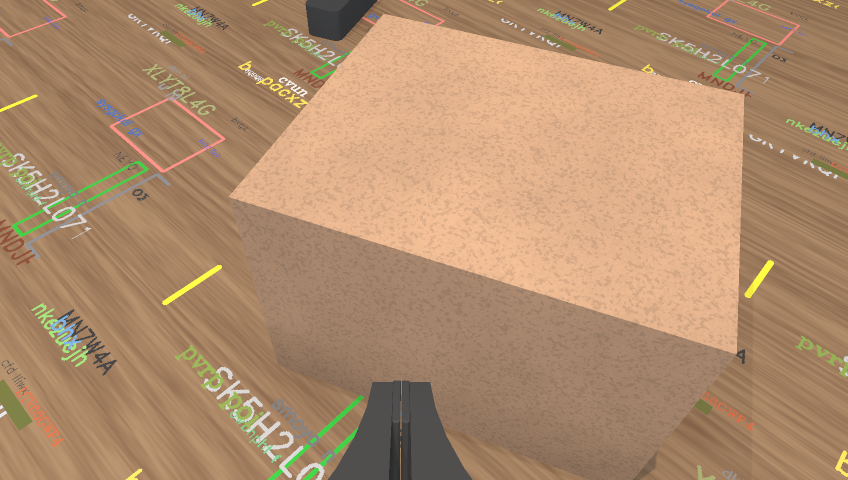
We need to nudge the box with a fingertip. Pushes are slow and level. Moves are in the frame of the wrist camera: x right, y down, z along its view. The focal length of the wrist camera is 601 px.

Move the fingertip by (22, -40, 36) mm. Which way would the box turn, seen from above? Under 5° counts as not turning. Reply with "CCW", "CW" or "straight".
straight

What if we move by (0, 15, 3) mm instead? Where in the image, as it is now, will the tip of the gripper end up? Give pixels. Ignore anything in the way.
(401, 475)
